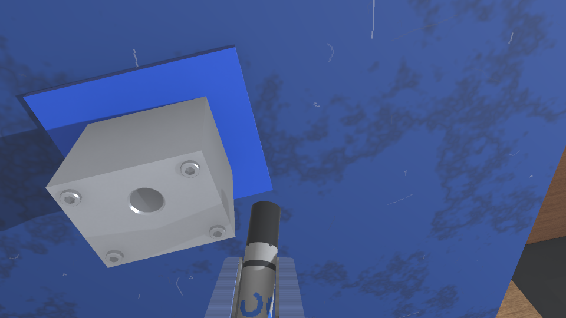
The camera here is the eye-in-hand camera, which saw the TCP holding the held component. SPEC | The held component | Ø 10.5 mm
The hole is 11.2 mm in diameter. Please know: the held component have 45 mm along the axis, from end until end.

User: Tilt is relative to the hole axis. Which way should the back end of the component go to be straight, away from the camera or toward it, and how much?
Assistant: Toward the camera, 20 degrees.
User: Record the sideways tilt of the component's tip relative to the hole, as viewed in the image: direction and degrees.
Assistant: Right, 9°
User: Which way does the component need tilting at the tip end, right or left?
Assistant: Left
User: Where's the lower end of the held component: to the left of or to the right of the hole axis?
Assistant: Right
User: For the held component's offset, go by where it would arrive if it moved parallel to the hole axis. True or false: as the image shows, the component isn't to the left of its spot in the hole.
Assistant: True
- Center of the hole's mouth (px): (146, 201)
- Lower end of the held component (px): (266, 207)
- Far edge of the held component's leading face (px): (264, 214)
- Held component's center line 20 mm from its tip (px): (260, 262)
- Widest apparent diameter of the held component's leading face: 28 px
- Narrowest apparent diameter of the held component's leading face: 14 px
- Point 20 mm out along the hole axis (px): (134, 246)
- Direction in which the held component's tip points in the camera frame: [0.07, -0.79, 0.61]
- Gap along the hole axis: 3.9 mm
